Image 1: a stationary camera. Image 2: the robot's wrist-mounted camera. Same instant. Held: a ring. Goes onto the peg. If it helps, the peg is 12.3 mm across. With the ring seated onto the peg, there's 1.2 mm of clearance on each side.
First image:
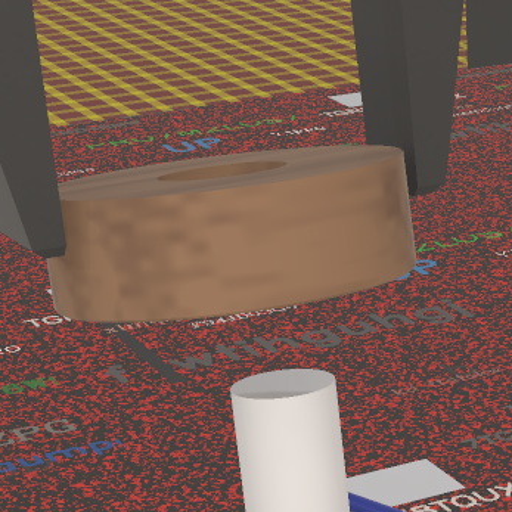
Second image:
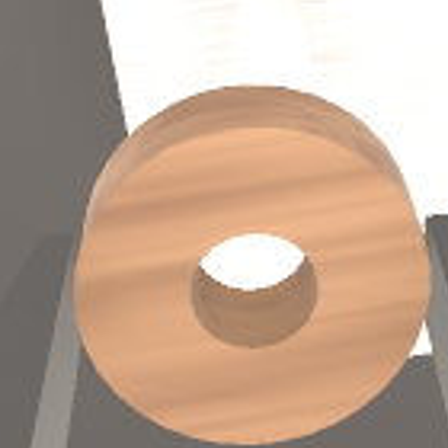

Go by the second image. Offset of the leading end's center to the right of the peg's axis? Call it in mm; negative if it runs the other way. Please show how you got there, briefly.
Leading end at (251, 236), peg at (282, 169)
Gap along the axis ≈ 13.1 mm
Pushed straight on, it lands at (248, 183)
Its miss has a component of 34.2 px to the left
Scale that way ≈ 7.47 px/mm
Offset = 34.2 / 7.47 = 4.6 mm
So: -4.6
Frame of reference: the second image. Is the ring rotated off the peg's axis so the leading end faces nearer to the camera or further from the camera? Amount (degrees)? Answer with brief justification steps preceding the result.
Leading end at (251, 236)
10 mm back along its center line: (253, 277)
If it were straight, that would be at (253, 283)
The difference has a component of 5.8 px nearer to the camera
At about 7.2 px/mm, that's 5.8 / 7.2 = 0.8 mm
Its rear end leans asin(0.8 / 10) = 5° that way, so its leading end points further from the camera
So: further, 5°
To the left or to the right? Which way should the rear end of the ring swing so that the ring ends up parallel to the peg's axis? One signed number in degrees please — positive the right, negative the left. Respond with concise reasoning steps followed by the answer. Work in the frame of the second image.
Leading end at (251, 236)
10 mm back along its center line: (253, 277)
If it were straight, that would be at (253, 283)
The difference has a component of 0.8 px to the right
At about 8.54 px/mm, that's 0.8 / 8.54 = 0.1 mm
Its rear end leans asin(0.1 / 10) = 1° that way, so its leading end points to the left
So: -1
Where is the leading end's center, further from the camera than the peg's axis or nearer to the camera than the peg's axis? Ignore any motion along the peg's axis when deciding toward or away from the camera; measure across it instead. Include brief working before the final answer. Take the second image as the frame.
The second image: leading end at (251, 236), peg at (282, 169)
The first image: leading end at (238, 285), peg at (282, 383)
Let g be the gap along the axis, d the offset away from the second image's camera, and s the offset to the right in the second image
s ≈ -4.6 mm
In the second image it looks 7.9 mm out along the axis: 0.5 g + 0.87 d + 0.02 s = 7.9
In the first image it looks 11.7 mm out along the axis: 0.96 g - 0.25 d + 0.1 s = 11.7
Solving: g = 13.1 mm, d = 1.7 mm
So: further
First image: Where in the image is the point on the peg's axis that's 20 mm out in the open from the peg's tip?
(263, 218)
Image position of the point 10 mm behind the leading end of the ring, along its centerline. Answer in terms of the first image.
(226, 199)
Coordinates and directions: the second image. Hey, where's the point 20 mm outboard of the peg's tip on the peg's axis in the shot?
(290, 253)
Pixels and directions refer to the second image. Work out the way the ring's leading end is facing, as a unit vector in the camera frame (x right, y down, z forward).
[-0.10, -0.28, 0.95]
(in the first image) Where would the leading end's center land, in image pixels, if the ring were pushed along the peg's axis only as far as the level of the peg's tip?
(252, 394)
